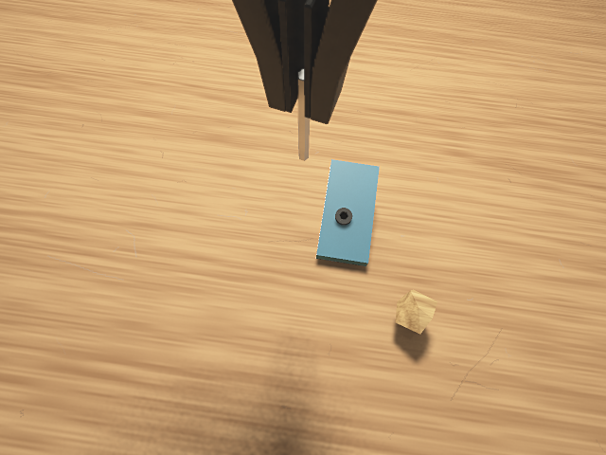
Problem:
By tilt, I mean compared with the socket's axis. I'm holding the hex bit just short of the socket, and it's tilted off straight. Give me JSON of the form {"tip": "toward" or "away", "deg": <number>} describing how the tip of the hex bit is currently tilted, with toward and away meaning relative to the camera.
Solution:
{"tip": "away", "deg": 3}
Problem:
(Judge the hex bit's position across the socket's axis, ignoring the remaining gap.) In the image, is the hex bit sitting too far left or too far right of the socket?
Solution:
Left
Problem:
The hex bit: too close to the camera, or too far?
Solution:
Too close
